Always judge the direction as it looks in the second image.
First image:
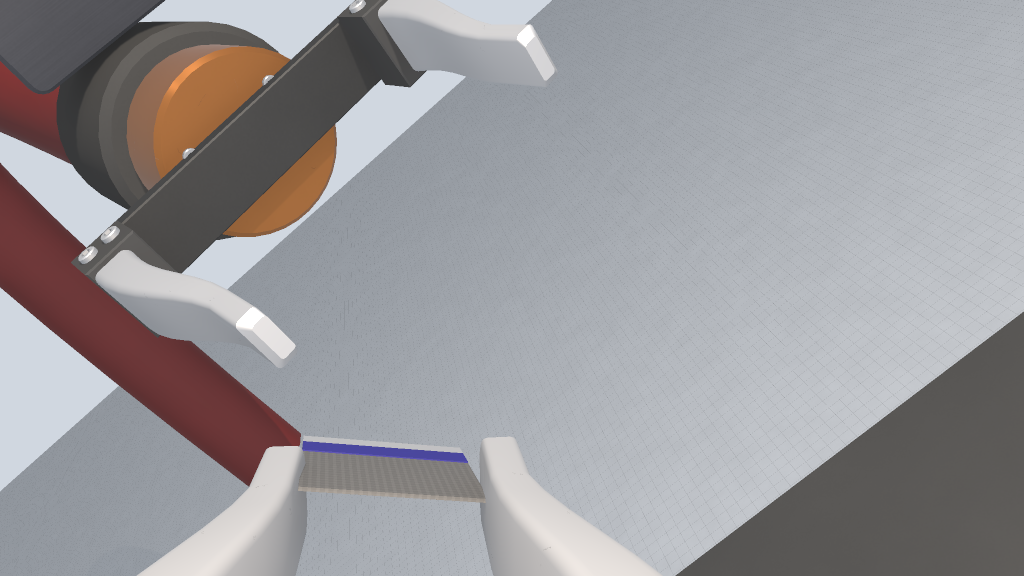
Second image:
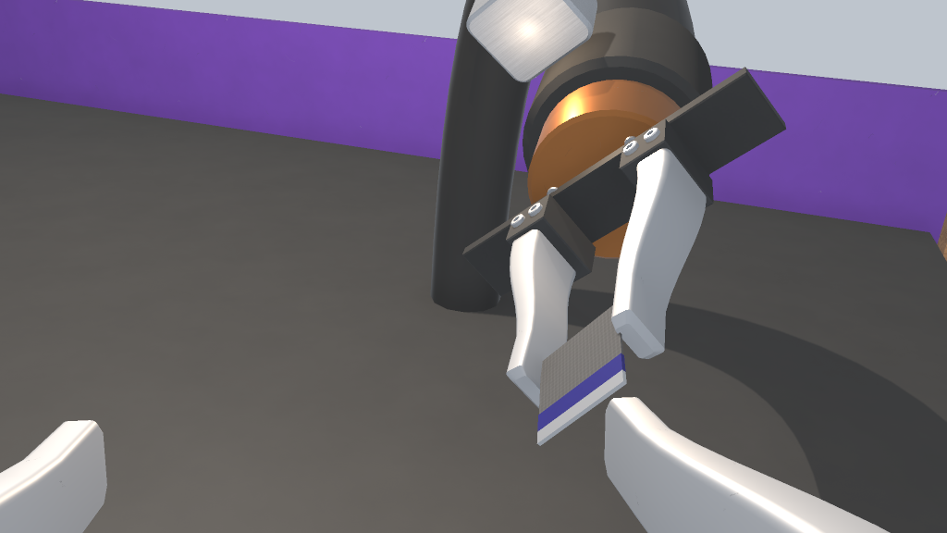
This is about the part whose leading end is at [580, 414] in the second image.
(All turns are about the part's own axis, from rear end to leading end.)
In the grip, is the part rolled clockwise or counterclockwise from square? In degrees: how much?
Counterclockwise, 8 deg
